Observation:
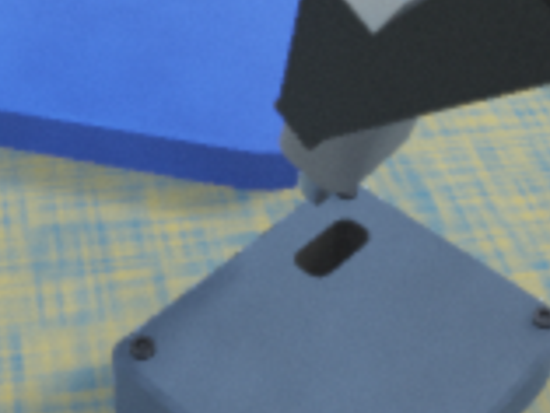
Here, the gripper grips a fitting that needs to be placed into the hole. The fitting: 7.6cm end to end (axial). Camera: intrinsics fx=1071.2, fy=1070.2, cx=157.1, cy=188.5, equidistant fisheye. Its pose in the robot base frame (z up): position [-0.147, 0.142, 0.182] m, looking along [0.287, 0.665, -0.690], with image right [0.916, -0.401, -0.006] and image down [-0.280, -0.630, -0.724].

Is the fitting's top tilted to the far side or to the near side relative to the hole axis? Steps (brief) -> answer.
If it were straight, the fitting would be seen about 47° from end-on
It's seen about 33° from end-on
Its top leans 47 - 33 = 14° to the near side, so its bottom points to the far side
Answer: Near side
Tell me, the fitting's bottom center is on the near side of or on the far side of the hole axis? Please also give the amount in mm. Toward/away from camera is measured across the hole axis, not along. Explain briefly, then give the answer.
Bottom at (326, 185), hole at (332, 247)
Gap along the axis ≈ 15.1 mm
Pushed straight in, it lands at (319, 238)
Its miss has a component of 7.1 px to the far side
Scale that way ≈ 3.42 px/mm
Offset = 7.1 / 3.42 = 2.1 mm
Answer: Far side, 2.1 mm
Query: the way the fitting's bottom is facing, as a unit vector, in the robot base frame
[0.04, 0.28, -0.96]
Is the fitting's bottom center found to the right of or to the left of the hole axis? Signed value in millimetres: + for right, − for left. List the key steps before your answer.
Bottom at (326, 185), hole at (332, 247)
Gap along the axis ≈ 15.1 mm
Pushed straight in, it lands at (319, 238)
Its miss has a component of 14.8 px left
Scale that way ≈ 4.76 px/mm
Offset = 14.8 / 4.76 = 3.1 mm
Answer: -3.1
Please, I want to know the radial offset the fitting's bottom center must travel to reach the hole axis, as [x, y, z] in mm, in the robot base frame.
[1.3, -3.5, 0.0]
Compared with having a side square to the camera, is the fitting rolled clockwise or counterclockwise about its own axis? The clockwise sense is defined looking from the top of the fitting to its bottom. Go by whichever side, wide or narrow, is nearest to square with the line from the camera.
Clockwise
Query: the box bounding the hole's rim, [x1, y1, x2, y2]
[293, 218, 370, 277]
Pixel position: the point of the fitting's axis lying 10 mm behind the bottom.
(337, 159)
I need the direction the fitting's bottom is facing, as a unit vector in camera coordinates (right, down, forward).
[-0.07, 0.51, 0.86]
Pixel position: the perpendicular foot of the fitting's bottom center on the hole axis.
(341, 195)
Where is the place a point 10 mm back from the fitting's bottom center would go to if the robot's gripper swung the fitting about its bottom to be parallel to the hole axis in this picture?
(331, 148)
